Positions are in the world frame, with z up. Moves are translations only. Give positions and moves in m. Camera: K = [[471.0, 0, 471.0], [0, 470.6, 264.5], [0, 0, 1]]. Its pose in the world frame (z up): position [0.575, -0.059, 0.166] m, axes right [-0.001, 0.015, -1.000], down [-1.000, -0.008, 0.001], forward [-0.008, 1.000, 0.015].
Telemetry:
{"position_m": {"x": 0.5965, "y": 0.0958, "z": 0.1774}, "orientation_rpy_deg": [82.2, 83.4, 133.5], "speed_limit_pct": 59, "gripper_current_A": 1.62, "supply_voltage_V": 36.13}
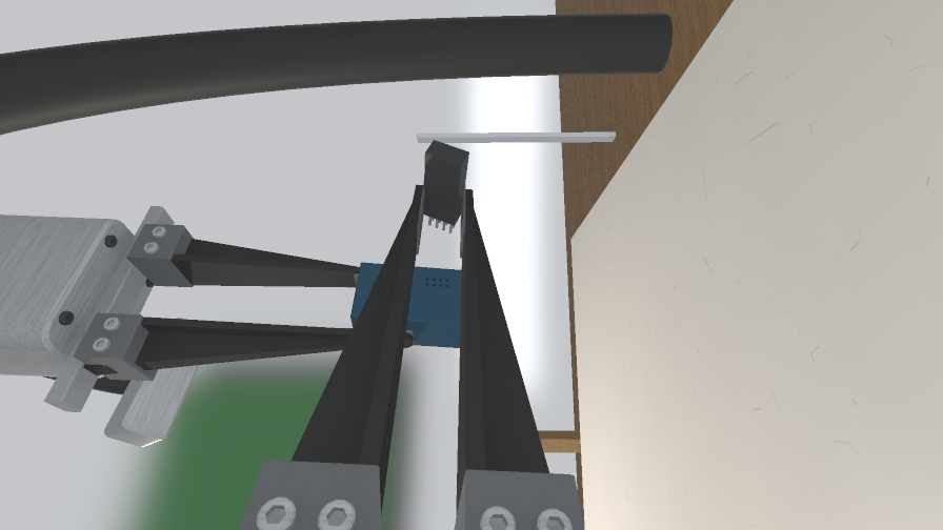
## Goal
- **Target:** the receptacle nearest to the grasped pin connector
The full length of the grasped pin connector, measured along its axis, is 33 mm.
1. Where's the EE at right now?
{"x": 0.5965, "y": 0.0958, "z": 0.1774}
